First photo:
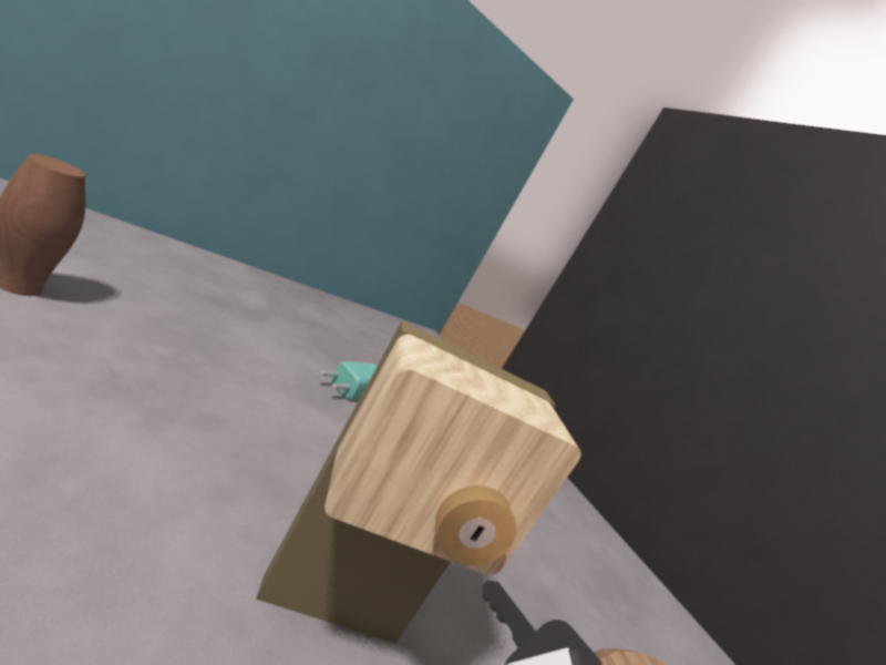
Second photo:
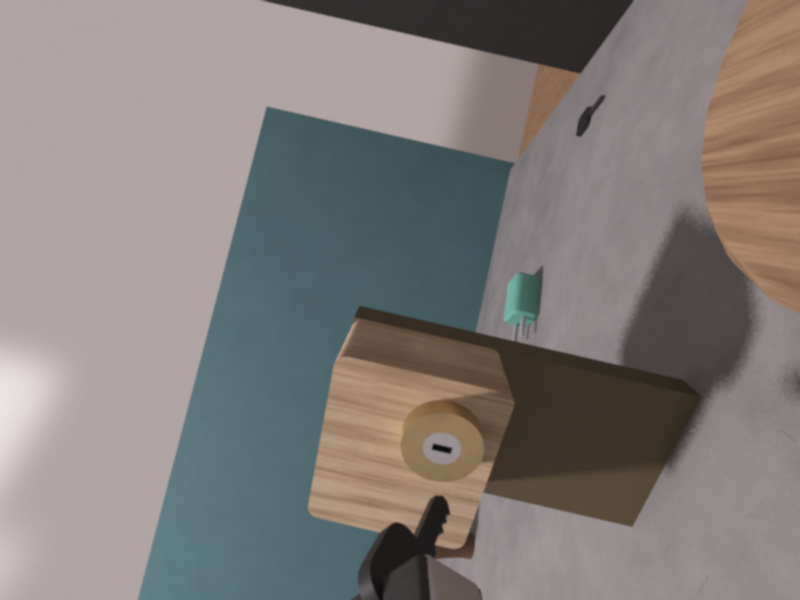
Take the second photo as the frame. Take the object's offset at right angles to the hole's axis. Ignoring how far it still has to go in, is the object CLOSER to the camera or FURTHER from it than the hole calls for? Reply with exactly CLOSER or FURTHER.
FURTHER
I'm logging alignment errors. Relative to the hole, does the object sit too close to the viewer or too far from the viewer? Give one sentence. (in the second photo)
It sits too far from the viewer.
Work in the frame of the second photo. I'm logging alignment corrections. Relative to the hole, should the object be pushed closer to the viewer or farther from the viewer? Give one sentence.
It should be pushed closer to the viewer.
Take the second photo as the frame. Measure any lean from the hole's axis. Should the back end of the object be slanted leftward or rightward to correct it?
It should be slanted rightward.
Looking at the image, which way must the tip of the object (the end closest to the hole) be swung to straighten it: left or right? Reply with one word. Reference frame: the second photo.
left
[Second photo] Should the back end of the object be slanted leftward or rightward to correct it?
It should be slanted rightward.
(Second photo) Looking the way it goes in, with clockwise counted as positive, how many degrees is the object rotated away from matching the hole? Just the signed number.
+32.7
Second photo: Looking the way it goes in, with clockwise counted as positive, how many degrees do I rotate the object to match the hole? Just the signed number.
-32.7
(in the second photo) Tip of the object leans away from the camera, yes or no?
Yes
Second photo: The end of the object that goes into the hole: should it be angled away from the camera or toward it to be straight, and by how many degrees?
Toward the camera, 14.7°
